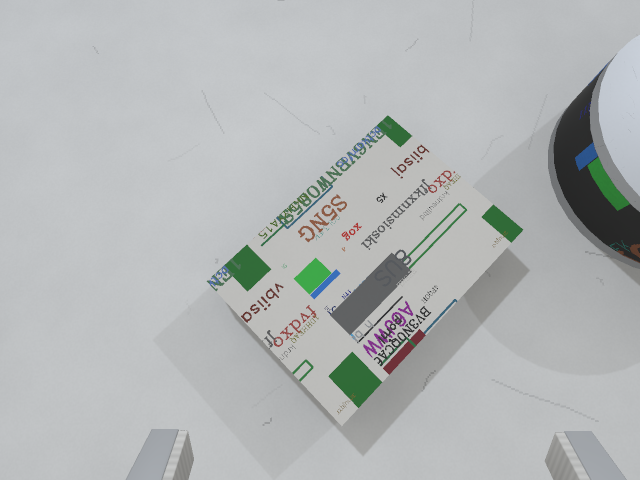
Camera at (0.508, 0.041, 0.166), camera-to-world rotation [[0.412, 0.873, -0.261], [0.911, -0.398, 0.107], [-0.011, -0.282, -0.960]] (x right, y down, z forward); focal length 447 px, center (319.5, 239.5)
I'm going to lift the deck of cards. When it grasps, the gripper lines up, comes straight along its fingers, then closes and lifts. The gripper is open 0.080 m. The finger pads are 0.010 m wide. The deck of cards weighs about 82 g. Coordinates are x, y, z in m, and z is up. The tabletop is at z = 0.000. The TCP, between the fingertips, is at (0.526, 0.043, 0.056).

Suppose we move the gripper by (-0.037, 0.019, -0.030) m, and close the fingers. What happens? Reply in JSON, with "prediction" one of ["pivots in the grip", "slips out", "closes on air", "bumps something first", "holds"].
{"prediction": "closes on air"}

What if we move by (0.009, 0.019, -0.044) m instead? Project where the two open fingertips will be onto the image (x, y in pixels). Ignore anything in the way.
(295, 424) and (547, 425)

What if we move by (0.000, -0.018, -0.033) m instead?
(165, 453) and (440, 455)
